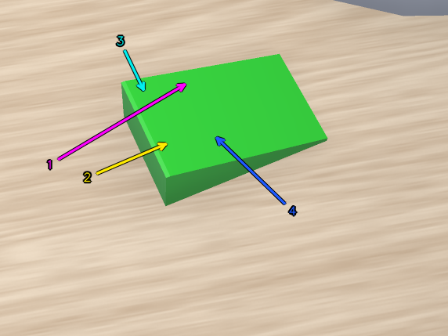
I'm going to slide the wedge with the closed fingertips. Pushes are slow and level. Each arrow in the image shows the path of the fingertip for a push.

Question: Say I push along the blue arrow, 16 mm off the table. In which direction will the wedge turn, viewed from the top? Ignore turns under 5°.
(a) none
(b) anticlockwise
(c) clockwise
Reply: a
